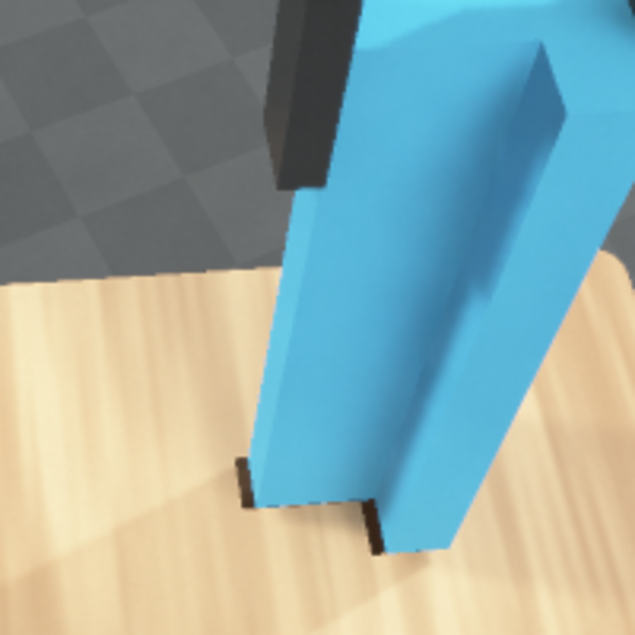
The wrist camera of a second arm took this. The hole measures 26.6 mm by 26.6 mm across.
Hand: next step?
Move the held part 1.8 mm left and 0.5 mm away from the camera. Then push it straight in.
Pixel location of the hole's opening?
(328, 476)
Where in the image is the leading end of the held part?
(341, 476)
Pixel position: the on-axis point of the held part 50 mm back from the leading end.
(413, 242)
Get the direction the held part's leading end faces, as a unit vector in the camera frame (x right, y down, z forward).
[-0.02, 0.46, 0.89]
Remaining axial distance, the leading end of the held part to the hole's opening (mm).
2.1 mm
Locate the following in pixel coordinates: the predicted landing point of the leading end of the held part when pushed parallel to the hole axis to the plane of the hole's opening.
(339, 483)
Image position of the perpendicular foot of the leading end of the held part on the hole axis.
(330, 469)
